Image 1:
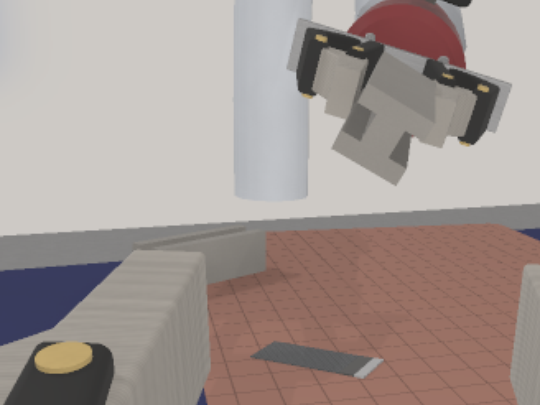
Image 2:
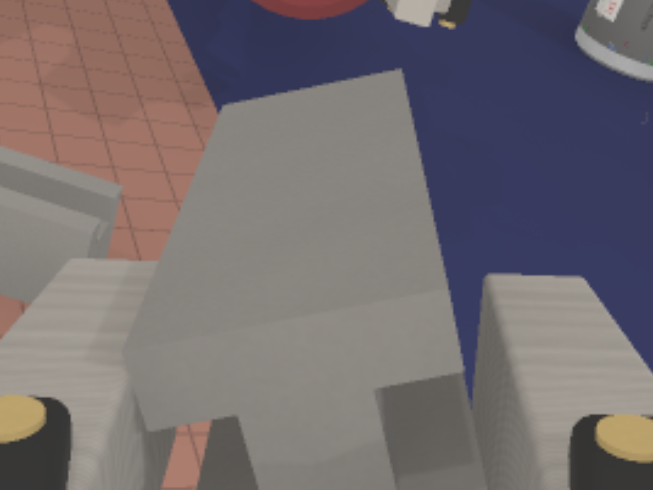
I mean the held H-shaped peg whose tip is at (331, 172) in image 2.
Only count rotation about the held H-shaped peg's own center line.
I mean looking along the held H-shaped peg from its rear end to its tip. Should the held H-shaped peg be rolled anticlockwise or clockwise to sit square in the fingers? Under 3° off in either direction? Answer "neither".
clockwise

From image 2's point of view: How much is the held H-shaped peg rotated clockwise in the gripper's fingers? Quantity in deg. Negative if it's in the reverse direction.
-14

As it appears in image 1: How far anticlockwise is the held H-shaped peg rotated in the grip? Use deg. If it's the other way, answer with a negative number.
-14
